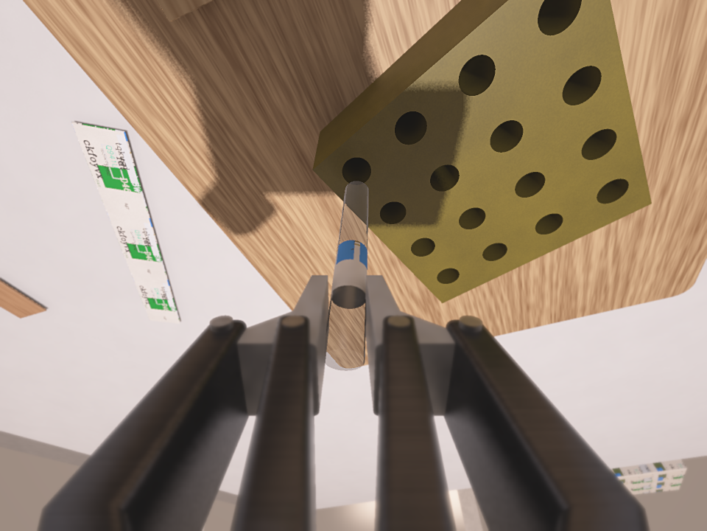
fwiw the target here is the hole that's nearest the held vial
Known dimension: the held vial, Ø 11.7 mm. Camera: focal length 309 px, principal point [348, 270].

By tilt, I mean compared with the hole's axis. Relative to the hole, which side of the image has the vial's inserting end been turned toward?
Right

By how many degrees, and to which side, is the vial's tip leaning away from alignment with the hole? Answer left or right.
3 degrees, right

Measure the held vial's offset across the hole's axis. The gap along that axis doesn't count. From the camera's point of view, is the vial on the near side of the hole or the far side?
The far side.
